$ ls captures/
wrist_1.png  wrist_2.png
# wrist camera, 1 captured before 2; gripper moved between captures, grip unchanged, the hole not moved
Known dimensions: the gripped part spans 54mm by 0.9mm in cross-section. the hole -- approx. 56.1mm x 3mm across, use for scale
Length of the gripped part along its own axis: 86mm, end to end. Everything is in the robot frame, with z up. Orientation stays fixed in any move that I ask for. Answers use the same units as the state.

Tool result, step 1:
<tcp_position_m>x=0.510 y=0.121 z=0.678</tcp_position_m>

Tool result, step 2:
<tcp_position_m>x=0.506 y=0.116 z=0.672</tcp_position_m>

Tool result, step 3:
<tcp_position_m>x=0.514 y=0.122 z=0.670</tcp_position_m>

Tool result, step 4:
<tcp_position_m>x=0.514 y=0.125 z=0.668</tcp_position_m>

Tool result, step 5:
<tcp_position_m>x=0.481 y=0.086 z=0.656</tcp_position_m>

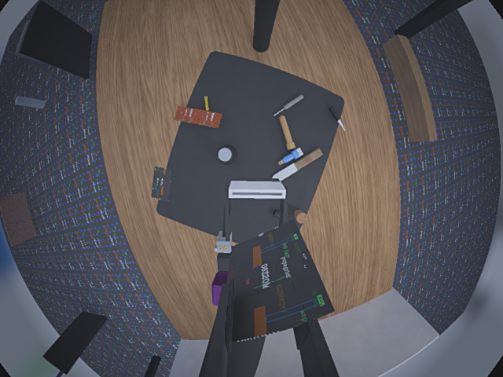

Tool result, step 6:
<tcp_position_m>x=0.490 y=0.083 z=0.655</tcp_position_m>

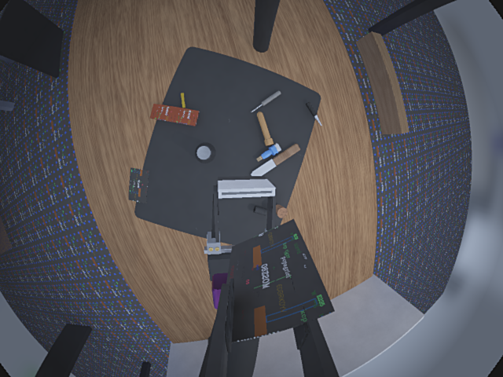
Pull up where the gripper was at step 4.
x=0.514 y=0.125 z=0.668
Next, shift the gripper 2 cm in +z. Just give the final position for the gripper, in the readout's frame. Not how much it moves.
x=0.490 y=0.083 z=0.675
